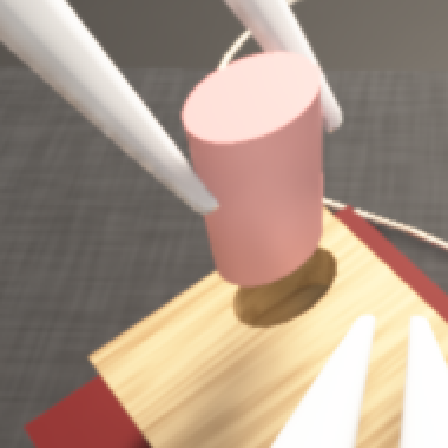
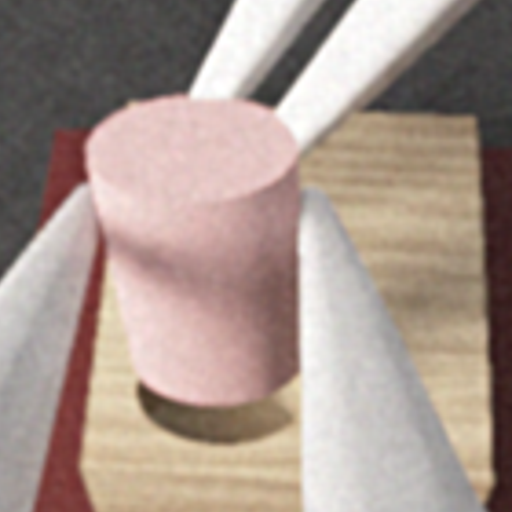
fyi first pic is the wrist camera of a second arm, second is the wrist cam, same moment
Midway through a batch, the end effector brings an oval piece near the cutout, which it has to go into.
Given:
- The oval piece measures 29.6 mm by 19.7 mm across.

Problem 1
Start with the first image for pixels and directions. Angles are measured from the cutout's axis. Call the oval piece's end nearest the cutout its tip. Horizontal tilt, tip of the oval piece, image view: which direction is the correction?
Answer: Right
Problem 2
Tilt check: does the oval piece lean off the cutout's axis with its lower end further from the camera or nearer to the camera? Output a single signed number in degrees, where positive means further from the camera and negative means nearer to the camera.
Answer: 5
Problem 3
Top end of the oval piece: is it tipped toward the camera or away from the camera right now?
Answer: toward
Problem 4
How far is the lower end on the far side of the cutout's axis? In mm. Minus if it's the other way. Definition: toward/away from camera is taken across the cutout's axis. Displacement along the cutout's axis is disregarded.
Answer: 0.8
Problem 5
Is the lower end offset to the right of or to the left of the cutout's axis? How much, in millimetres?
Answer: 0.9 mm left
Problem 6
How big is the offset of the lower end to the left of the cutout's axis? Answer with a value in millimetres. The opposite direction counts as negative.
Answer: 0.9
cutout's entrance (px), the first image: (286, 285)
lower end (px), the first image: (270, 243)
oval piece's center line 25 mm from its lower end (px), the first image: (263, 183)
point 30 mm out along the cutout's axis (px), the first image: (266, 216)
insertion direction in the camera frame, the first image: [0.01, 0.63, 0.78]
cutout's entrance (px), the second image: (220, 393)
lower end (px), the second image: (219, 355)
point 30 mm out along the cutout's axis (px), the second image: (215, 318)
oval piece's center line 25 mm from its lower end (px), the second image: (207, 269)
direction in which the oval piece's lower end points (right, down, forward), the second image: [0.05, 0.74, 0.67]
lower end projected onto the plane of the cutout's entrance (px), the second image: (222, 398)
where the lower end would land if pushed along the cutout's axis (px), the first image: (282, 283)
